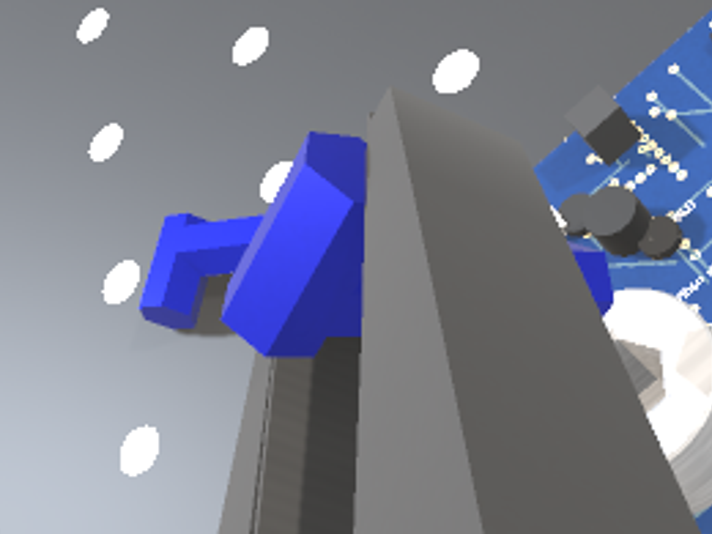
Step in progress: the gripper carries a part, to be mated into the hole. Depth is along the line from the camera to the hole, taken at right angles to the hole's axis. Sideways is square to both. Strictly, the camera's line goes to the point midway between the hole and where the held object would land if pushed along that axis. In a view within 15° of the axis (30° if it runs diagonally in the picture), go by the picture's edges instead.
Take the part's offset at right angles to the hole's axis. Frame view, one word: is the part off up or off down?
up
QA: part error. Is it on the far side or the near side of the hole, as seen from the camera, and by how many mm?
Far side, 4 mm
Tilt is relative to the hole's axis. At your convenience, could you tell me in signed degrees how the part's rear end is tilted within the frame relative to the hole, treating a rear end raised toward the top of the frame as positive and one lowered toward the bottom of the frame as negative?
-29°
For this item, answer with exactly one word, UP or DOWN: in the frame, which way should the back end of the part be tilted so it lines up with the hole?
UP
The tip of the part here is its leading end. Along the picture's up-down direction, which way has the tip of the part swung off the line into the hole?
Upward
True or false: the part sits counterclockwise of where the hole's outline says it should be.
False.
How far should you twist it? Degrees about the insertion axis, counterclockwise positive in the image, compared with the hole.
+5
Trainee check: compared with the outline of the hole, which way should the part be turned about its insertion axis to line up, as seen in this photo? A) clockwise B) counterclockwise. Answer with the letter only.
B
